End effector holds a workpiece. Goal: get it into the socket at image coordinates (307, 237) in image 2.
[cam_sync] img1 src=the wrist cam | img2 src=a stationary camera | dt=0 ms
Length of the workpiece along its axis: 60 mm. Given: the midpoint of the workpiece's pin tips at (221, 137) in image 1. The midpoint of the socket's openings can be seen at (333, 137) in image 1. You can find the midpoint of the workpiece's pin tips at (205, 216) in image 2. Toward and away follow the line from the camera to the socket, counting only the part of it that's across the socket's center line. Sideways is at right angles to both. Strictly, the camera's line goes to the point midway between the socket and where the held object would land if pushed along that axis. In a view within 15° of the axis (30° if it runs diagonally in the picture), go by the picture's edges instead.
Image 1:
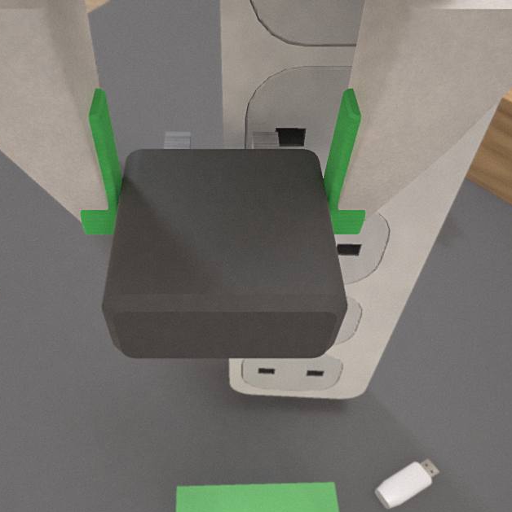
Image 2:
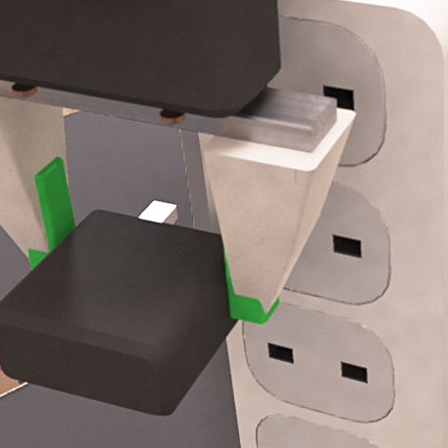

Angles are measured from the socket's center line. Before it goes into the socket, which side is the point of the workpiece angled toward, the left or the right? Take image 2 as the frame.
It's angled toward the left.
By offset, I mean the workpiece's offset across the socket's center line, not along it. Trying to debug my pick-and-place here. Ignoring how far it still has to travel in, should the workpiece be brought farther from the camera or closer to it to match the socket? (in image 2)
Closer
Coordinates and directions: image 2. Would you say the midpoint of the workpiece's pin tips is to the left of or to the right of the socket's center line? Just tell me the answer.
left
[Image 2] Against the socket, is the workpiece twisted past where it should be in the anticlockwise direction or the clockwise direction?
clockwise
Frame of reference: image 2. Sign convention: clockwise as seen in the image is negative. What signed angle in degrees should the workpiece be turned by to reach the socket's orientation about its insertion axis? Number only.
2
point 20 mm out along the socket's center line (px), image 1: (339, 189)
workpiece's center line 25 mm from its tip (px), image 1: (222, 205)
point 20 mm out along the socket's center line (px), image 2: (268, 281)
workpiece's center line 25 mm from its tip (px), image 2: (157, 272)
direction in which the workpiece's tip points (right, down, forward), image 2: [0.31, -0.52, 0.79]
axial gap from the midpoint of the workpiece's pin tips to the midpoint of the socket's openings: 1 mm
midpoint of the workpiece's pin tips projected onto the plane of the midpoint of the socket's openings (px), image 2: (207, 214)
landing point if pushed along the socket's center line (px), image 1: (221, 134)
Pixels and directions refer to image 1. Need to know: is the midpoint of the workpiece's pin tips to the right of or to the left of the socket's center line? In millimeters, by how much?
28 mm left
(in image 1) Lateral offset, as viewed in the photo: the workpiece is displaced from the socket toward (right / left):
Left
